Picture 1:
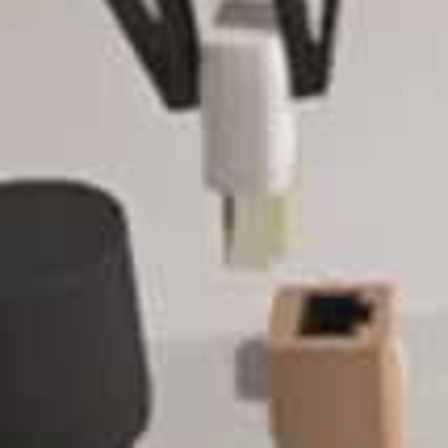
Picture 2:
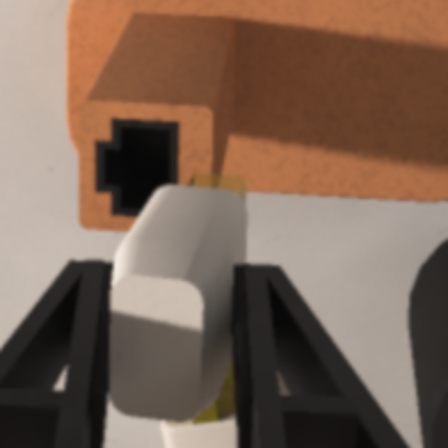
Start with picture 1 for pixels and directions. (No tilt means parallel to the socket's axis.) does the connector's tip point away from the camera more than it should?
yes
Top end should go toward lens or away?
away
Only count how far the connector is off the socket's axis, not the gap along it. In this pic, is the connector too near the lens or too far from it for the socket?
Too far
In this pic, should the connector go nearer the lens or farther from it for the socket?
Nearer
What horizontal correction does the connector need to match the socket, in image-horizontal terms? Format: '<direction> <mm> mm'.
right 10.7 mm
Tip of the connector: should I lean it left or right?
Right.
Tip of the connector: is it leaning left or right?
Left.
